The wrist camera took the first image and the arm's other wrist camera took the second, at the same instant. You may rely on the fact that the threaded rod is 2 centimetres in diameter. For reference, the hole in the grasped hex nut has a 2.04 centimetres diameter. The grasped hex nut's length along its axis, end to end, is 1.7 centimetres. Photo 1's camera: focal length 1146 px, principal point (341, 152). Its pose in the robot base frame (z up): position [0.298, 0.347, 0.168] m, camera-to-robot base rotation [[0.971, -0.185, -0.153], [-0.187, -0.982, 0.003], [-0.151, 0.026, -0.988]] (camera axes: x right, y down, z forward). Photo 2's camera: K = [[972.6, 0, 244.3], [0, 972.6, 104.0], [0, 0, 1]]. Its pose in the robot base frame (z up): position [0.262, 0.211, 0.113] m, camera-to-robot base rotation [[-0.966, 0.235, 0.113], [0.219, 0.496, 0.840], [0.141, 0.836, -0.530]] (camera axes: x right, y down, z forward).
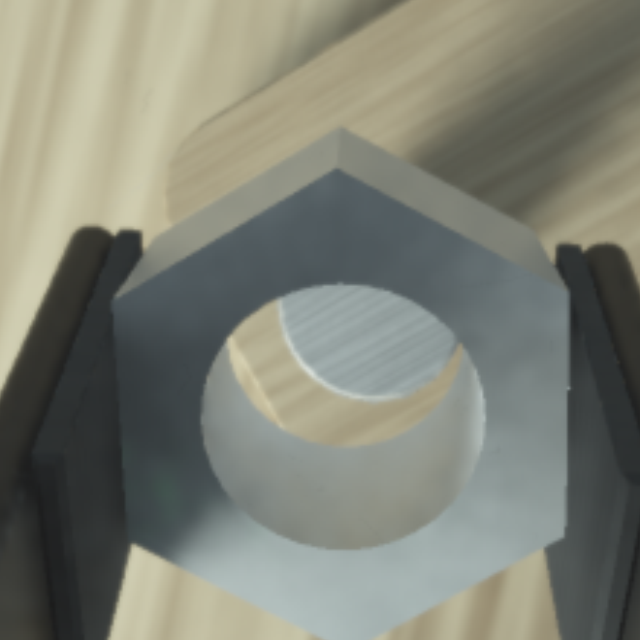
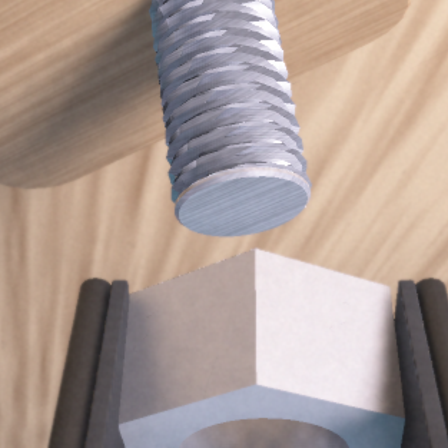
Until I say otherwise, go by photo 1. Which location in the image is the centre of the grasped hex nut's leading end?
(345, 336)

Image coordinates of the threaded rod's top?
(370, 306)

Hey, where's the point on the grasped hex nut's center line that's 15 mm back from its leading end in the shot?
(343, 408)

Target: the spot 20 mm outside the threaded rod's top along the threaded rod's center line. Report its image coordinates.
(340, 345)

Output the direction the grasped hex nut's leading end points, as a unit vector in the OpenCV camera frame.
[0.01, -0.19, 0.98]

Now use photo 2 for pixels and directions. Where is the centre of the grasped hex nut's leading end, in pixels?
(262, 325)

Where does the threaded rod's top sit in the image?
(243, 208)

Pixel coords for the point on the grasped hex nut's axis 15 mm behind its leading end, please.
(263, 438)

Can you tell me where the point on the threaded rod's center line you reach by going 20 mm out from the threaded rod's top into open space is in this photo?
(265, 347)

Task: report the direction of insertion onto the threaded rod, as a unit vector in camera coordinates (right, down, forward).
[-0.14, -0.84, 0.53]

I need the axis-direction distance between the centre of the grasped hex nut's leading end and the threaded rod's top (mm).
17.1 mm

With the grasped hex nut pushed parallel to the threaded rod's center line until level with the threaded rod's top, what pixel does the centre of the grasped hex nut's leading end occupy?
(243, 208)

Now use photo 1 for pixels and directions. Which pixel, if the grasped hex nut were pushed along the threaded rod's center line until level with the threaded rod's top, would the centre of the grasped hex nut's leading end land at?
(370, 305)

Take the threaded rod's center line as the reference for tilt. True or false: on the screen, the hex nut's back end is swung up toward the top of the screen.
False

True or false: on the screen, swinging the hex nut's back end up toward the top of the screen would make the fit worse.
False

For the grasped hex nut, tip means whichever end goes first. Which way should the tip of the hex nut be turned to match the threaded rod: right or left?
Right

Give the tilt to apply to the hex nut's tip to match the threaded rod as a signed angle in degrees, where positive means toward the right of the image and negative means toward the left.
+7.7°

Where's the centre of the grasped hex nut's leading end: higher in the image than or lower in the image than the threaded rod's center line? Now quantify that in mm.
Higher, 0.2 mm

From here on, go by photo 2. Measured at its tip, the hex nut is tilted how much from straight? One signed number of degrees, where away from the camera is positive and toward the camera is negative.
+10.0°

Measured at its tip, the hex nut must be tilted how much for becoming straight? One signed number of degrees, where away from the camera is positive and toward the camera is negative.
-10.0°

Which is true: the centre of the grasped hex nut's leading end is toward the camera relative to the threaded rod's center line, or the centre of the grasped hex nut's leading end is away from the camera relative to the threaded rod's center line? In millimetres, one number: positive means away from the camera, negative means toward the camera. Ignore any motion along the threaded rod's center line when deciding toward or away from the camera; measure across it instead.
0.2
